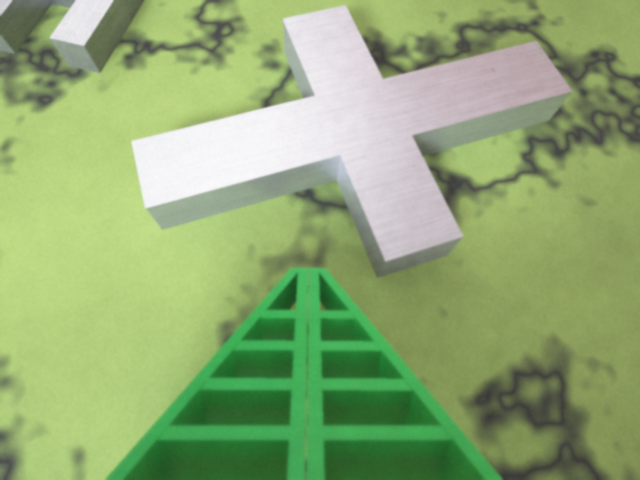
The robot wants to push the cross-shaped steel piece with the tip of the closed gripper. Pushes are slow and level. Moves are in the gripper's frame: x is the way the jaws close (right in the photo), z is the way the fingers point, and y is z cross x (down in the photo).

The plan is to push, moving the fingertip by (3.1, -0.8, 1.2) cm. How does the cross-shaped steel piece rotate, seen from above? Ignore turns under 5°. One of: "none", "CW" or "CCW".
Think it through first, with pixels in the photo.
The push goes from (308, 281) to (441, 222).
In the photo, it goes mostly right.
The center of mass is at (359, 130). Projected to the push's height, it's at (360, 126).
The push's line passes below the center of mass.
Pushing right, below the center of mass, turns it counterclockwise.
Answer: CCW
